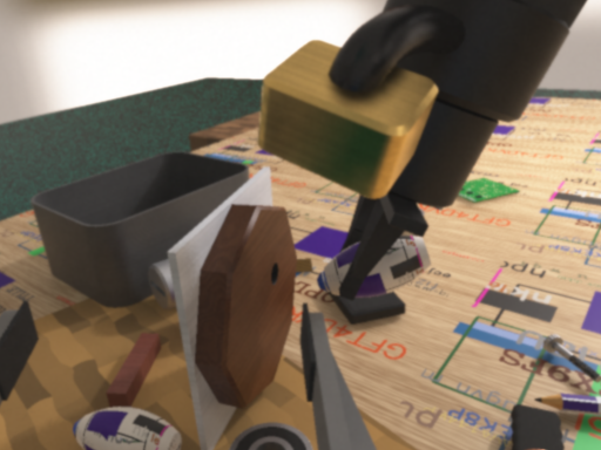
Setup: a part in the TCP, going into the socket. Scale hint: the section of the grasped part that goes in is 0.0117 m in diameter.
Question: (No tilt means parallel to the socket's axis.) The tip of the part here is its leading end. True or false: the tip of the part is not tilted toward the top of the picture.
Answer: True

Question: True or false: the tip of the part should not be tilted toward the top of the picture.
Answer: False

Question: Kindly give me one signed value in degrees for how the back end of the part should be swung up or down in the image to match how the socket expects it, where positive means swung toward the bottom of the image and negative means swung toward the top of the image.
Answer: +24°

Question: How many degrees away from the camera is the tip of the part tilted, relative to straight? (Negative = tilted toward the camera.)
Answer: -4°

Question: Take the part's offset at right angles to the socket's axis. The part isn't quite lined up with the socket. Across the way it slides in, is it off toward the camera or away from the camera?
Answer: toward

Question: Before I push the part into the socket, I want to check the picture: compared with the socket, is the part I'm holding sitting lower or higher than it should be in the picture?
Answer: lower

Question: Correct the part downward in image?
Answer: No

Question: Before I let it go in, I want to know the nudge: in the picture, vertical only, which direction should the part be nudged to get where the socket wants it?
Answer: Up
